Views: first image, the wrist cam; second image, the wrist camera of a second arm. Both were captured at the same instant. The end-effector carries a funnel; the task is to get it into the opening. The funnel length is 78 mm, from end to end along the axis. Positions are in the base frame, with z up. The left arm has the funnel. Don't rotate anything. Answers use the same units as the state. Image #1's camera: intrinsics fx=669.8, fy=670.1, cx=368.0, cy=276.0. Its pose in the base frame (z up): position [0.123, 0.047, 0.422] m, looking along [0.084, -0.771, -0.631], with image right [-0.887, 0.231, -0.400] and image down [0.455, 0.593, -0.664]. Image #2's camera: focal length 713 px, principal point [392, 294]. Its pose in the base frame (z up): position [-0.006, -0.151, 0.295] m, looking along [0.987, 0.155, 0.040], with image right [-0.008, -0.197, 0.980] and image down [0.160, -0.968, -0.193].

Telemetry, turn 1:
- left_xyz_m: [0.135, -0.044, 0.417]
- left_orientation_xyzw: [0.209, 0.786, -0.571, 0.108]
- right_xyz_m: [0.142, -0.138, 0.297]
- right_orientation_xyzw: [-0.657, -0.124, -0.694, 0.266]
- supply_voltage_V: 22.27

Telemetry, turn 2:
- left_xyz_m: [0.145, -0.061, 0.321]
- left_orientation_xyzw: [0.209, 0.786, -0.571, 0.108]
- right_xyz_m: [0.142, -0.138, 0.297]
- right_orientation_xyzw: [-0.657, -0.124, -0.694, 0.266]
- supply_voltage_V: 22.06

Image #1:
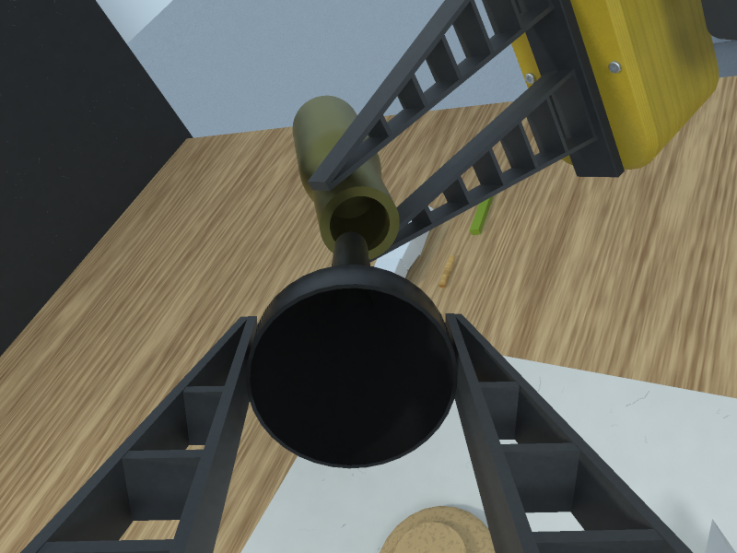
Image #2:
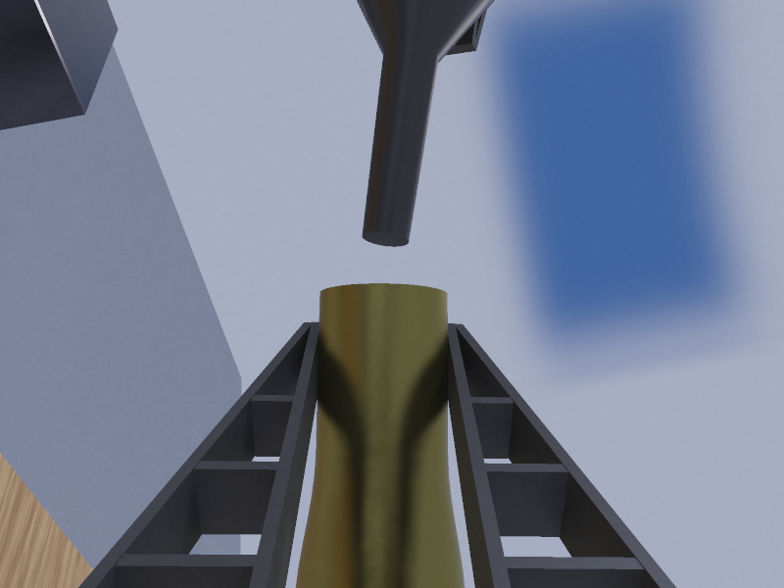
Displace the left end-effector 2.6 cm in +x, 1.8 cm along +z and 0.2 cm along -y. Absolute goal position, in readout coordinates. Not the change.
[0.171, -0.063, 0.339]
